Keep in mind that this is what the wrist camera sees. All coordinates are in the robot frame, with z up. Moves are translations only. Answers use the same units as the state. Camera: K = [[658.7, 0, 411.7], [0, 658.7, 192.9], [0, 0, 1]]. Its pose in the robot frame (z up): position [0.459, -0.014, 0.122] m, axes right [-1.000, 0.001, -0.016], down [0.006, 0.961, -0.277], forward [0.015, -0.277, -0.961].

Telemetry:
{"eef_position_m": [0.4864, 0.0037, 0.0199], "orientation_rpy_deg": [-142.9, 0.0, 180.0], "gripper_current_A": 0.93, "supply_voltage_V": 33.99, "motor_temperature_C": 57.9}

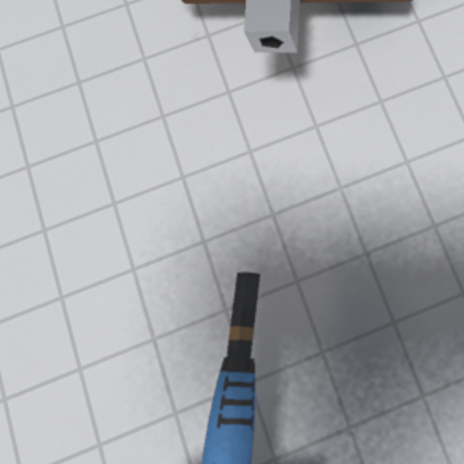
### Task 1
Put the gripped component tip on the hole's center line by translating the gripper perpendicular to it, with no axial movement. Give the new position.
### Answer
[0.4861, 0.0037, 0.0170]
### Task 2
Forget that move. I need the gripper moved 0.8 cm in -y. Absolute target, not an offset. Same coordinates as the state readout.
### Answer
[0.4864, -0.0043, 0.0199]
